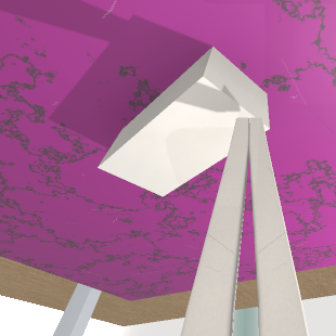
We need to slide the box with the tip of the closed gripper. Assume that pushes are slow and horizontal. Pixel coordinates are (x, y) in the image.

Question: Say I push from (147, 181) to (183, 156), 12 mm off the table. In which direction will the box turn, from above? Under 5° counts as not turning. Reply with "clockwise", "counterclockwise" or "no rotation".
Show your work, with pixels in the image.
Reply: In the image, it goes mostly right.
The center of mass is at (185, 129). Projected to the push's height, it's at (187, 123).
The push's line passes below the center of mass.
Pushing right, below the center of mass, turns it counterclockwise.
Answer: counterclockwise
